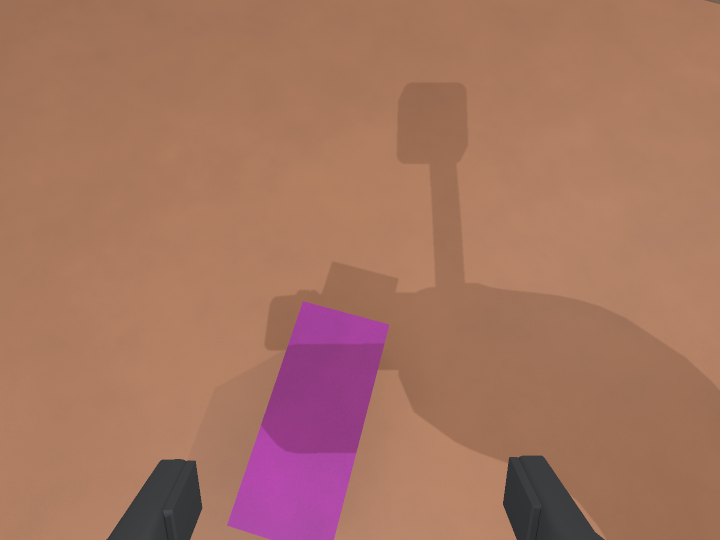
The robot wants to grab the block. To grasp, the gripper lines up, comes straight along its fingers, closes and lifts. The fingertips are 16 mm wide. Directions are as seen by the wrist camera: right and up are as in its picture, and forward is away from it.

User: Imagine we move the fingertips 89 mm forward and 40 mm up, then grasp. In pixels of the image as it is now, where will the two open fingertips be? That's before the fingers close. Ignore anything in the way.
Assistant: (266, 308) and (442, 307)

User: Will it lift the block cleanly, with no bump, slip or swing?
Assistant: Yes.
